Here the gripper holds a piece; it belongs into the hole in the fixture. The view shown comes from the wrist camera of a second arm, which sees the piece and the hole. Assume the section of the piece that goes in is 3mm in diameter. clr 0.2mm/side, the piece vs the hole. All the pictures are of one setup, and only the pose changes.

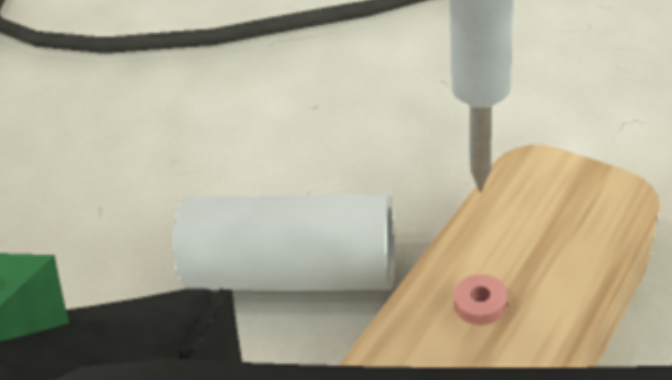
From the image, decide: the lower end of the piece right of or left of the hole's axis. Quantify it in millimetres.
0.3 mm right

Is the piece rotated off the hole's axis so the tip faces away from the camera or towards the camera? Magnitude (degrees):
3° away
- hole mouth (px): (480, 294)

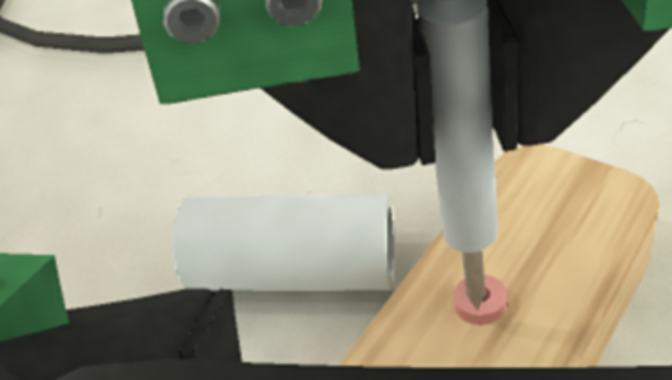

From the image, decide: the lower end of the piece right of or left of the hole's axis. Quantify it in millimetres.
0.5 mm left

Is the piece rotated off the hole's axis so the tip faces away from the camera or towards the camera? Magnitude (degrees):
4° away
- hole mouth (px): (480, 294)

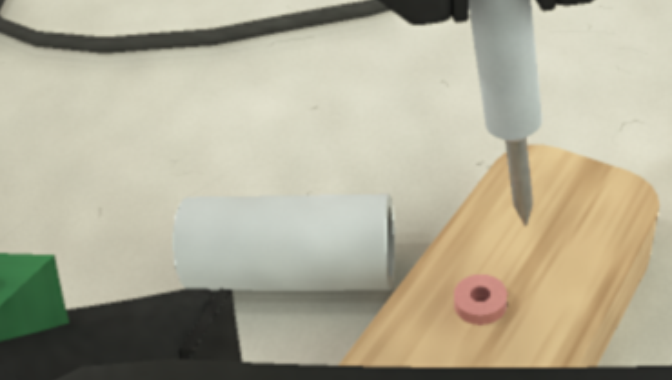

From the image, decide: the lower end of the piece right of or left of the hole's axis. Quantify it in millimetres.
6.9 mm right

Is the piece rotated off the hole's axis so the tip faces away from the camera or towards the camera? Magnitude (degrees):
1° towards
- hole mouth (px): (480, 294)

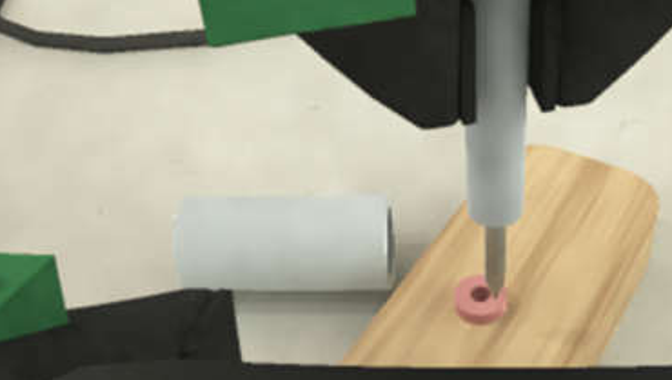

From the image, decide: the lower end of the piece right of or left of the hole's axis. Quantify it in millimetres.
2.3 mm right

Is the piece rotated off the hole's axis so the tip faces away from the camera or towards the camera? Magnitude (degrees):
0°
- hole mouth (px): (480, 294)

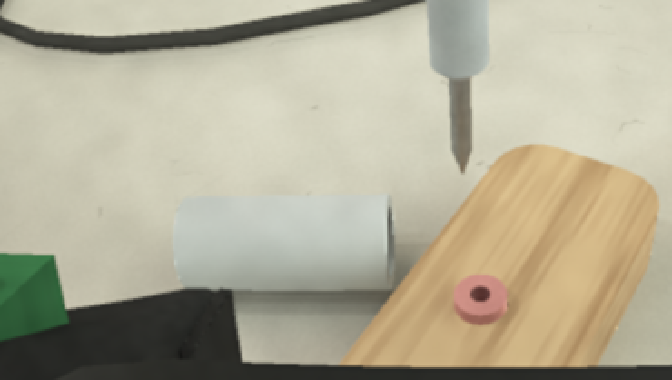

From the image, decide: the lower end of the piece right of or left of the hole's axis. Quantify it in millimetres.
2.2 mm left

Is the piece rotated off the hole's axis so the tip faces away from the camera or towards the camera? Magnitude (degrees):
0°
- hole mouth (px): (480, 294)

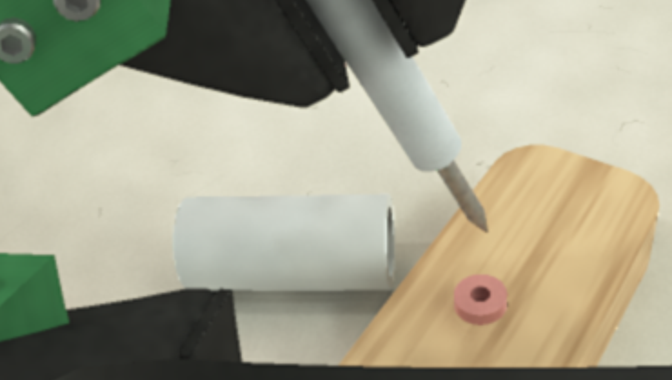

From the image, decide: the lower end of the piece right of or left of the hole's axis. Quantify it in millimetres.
1.2 mm right

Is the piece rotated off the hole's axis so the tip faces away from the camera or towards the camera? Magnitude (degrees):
4° away
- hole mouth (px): (480, 294)

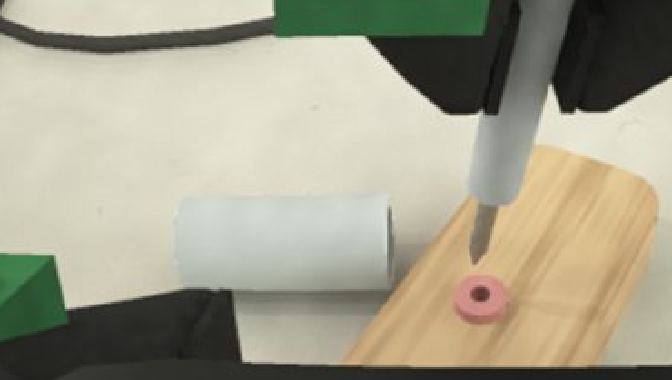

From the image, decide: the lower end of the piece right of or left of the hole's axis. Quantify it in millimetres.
0.9 mm left

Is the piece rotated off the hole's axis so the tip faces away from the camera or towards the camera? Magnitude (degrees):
7° away
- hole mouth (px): (480, 294)

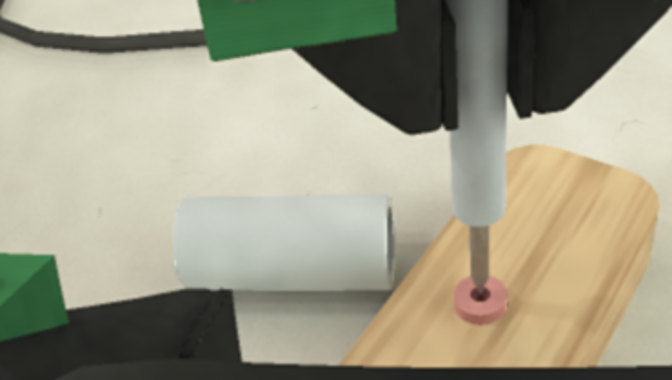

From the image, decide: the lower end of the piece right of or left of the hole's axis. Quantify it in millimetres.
0.0 mm

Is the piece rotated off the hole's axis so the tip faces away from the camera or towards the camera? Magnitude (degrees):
0°
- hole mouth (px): (480, 294)
